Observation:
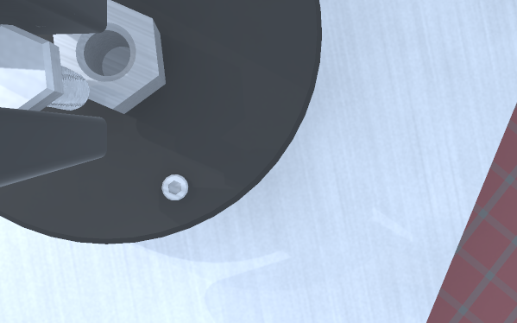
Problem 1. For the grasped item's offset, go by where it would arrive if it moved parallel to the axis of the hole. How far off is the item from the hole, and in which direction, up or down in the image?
6.4 mm down
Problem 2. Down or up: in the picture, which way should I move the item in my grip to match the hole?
up
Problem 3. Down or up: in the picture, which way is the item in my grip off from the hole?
down
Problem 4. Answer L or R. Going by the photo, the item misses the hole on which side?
L
